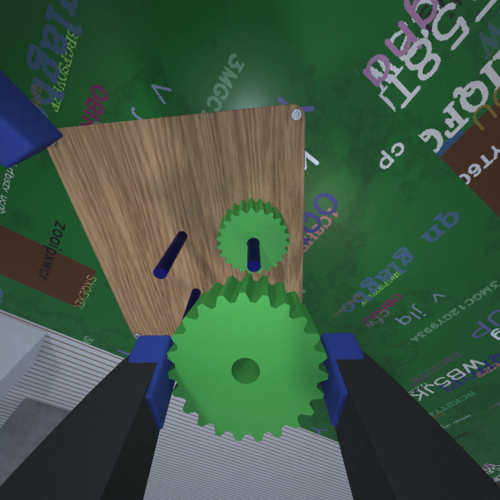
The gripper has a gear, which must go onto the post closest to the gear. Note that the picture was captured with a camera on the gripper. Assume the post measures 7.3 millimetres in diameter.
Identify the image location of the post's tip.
(254, 266)
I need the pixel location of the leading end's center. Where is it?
(250, 333)
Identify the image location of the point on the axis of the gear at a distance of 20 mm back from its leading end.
(245, 368)
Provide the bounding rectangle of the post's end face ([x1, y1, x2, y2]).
[247, 260, 260, 272]
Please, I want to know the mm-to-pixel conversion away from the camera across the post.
1.6
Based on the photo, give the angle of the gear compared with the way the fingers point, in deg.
21 degrees
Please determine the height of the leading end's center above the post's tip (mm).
43.0 mm
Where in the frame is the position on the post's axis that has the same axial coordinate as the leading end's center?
(255, 329)
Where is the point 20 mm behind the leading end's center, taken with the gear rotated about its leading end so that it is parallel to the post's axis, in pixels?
(250, 386)
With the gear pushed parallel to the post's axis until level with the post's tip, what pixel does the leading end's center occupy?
(250, 269)
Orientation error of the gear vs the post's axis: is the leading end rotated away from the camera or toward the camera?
away
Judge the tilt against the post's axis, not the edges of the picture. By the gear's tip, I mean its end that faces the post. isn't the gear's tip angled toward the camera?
no
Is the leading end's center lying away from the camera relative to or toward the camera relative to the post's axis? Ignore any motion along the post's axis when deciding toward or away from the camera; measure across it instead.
away
